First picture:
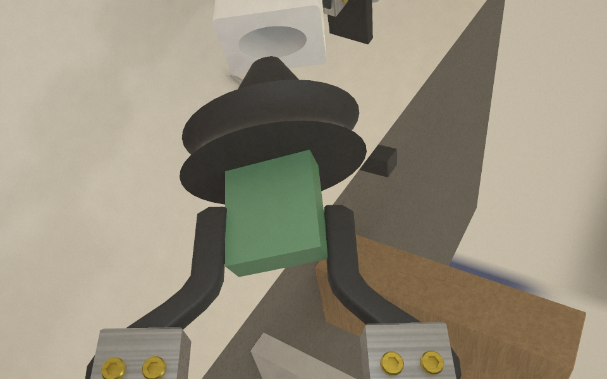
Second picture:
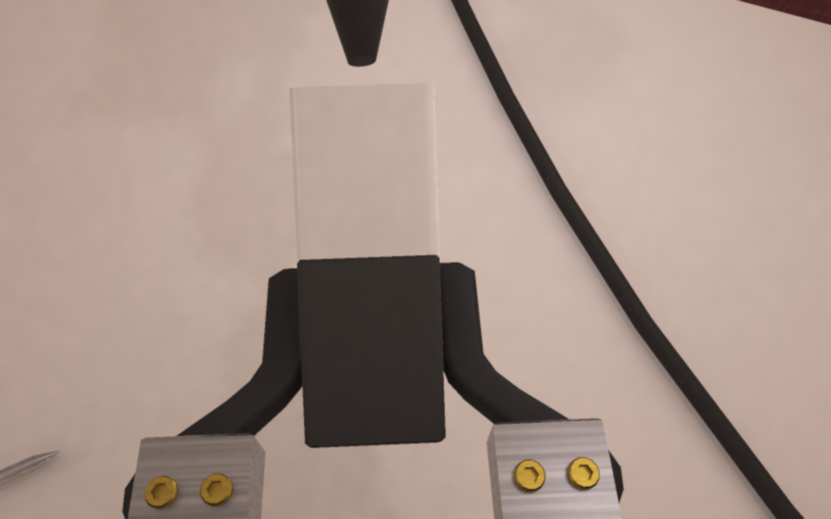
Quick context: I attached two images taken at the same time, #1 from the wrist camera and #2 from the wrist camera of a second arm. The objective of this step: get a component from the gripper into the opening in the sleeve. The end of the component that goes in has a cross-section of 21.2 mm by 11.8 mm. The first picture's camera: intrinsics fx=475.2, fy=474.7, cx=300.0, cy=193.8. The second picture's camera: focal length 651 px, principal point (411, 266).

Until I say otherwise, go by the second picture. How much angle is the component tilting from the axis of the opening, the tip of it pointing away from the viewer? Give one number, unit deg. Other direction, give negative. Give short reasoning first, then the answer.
Tip at (361, 61)
10 mm back along its center line: (358, 5)
If it were straight, that would be at (359, 6)
The difference has a component of 1.1 px toward the viewer
At about 1.95 px/mm, that's 1.1 / 1.95 = 0.6 mm
Its tail end leans asin(0.6 / 10) = 3° that way, so its tip points away from the viewer
So: 3

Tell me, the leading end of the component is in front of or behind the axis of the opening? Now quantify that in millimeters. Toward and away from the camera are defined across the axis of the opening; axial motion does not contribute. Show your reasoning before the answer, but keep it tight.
The second picture: tip at (361, 61), opening at (365, 105)
The first picture: tip at (265, 63), opening at (272, 42)
Let g be the gap along the axis, d the offset away from the second picture's camera, and s the offset to the right in the second picture
s ≈ -0.4 mm
In the second picture it looks 7.9 mm out along the axis: 0.98 g - 0.2 d = 7.9
In the first picture it looks -1.9 mm across the axis (right is positive): -0.97 d - 0.25 s = -1.9
Solving: g = 8.5 mm, d = 2.1 mm
So: Behind, 2.1 mm

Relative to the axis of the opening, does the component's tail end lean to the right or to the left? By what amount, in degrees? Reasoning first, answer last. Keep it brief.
Tip at (361, 61)
10 mm back along its center line: (358, 5)
If it were straight, that would be at (359, 6)
The difference has a component of 1.2 px to the left
At about 5.5 px/mm, that's 1.2 / 5.5 = 0.2 mm
Its tail end leans asin(0.2 / 10) = 1° that way, so its tip points to the right
So: Left, 1 degree

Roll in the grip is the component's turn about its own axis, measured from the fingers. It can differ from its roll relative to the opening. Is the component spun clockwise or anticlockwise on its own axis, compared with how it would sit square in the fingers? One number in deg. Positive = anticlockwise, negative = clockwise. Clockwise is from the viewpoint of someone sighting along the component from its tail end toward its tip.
18

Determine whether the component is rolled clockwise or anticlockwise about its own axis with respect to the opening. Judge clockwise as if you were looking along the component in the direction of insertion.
Anticlockwise

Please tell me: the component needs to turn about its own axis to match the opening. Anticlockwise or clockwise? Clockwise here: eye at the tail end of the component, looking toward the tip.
Clockwise

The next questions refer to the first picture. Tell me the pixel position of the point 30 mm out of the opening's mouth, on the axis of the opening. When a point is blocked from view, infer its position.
(271, 115)

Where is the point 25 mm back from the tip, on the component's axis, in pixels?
(269, 127)

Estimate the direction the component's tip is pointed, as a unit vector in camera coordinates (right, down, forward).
[-0.08, -0.85, 0.51]

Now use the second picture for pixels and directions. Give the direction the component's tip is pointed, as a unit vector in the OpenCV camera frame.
[0.05, 0.99, 0.11]

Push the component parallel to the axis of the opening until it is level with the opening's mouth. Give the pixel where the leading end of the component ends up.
(363, 108)

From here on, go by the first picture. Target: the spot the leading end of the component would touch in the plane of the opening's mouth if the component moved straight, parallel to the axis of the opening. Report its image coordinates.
(266, 44)

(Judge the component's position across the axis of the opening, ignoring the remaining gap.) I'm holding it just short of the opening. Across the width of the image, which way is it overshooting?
To the left.

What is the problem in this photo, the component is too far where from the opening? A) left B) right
A
